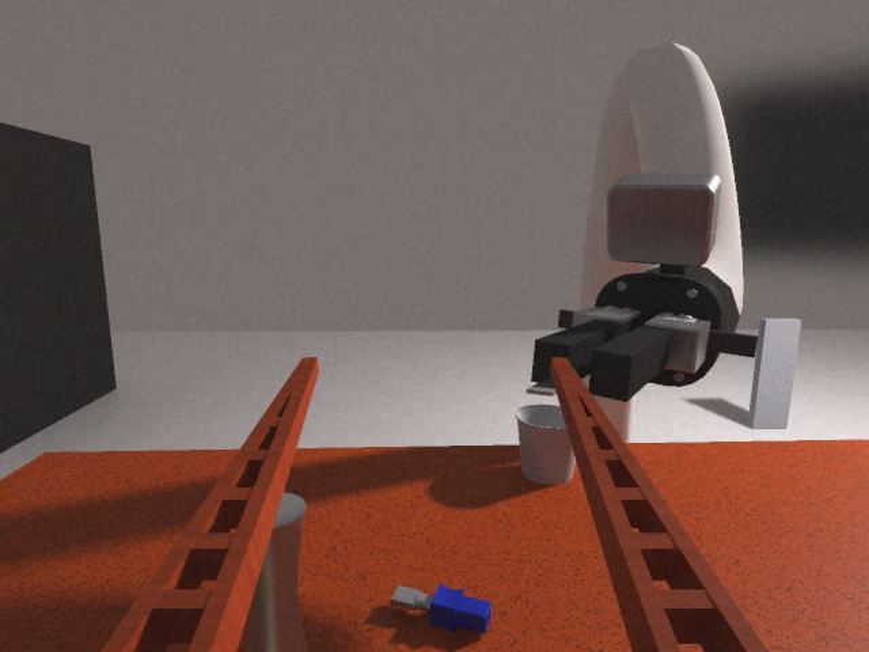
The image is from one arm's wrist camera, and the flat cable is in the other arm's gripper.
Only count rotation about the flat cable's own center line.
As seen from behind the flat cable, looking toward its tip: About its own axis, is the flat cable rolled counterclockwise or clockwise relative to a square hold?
clockwise
